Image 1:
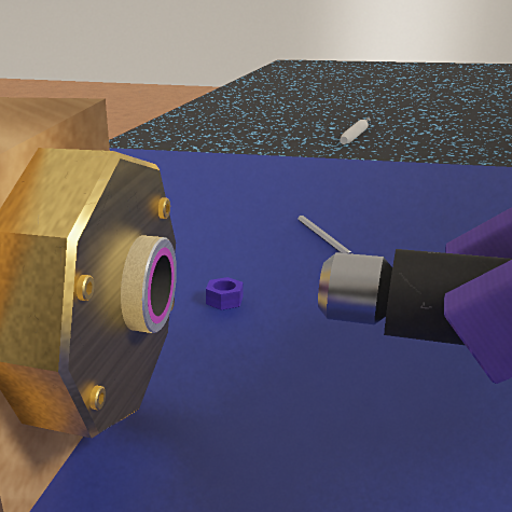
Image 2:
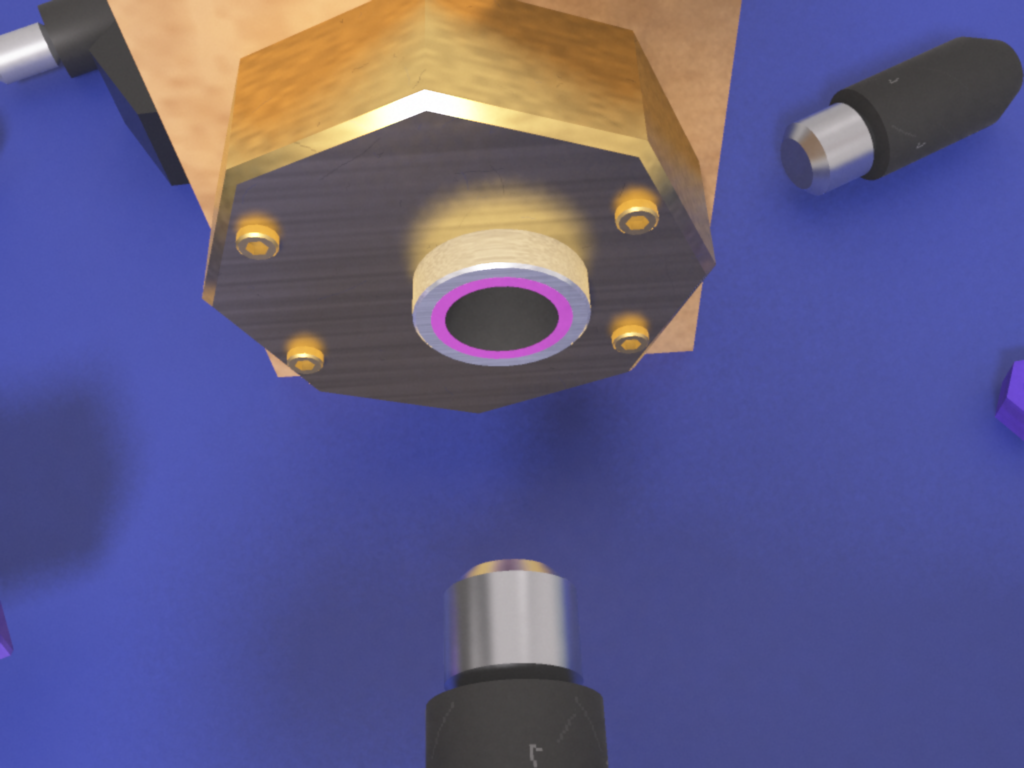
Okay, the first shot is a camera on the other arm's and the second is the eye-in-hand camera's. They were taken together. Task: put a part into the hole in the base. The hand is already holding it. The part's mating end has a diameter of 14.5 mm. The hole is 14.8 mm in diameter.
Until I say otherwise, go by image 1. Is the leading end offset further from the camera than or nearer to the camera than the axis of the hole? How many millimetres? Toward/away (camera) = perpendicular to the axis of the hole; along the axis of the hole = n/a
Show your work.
Image 1: leading end at (321, 284), hole at (161, 285)
Image 2: leading end at (509, 577), hole at (501, 320)
Let g be the gap along the axis, d the offset away from image 1's camera, and s the offset downward in image 1
s ≈ -4.2 mm
In image 1 it looks 34.6 mm out along the axis: 0.95 g + 0.33 d = 34.6
In image 2 it looks -0.2 mm across the axis (right is positive): 0.91 d - 0.41 s = -0.2
Solving: g = 37.2 mm, d = -2.1 mm
Answer: Nearer, 2.1 mm
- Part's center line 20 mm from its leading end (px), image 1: (420, 295)
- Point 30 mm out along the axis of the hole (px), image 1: (286, 300)
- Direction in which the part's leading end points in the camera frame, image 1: [-0.92, -0.13, 0.36]
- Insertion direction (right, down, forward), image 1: [-0.92, -0.13, 0.36]
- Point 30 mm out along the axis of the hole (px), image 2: (510, 532)
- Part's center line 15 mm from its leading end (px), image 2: (515, 715)
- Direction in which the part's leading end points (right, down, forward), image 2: [-0.04, -0.85, 0.52]
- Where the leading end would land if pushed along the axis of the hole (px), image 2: (499, 298)
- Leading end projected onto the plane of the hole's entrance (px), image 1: (160, 267)
